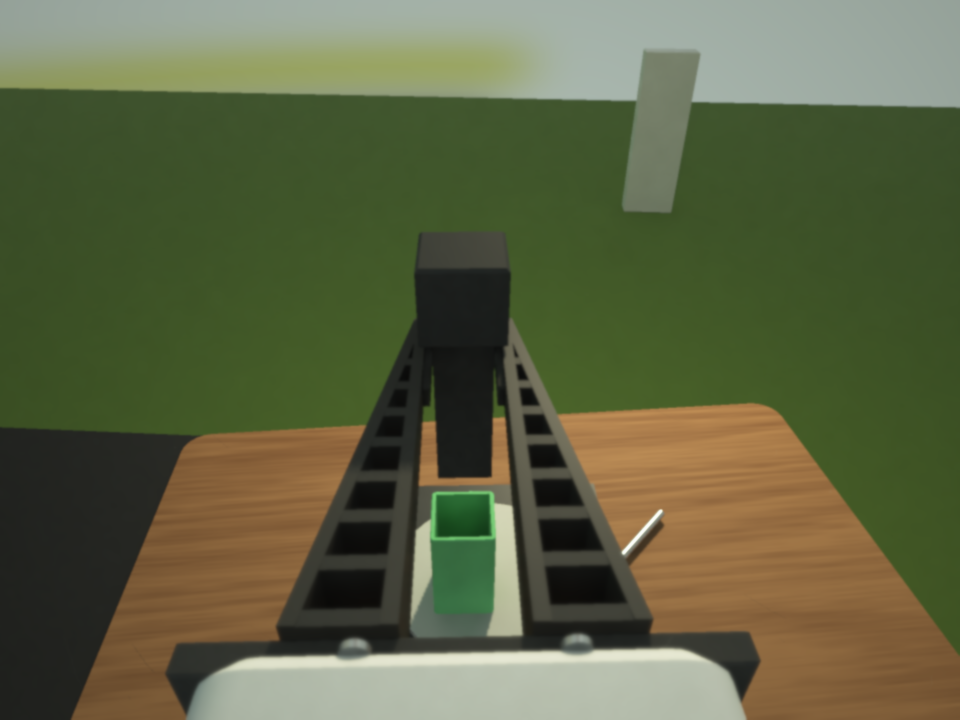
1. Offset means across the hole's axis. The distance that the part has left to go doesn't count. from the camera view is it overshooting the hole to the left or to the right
to the right
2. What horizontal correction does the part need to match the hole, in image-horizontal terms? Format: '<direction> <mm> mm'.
left 0.8 mm
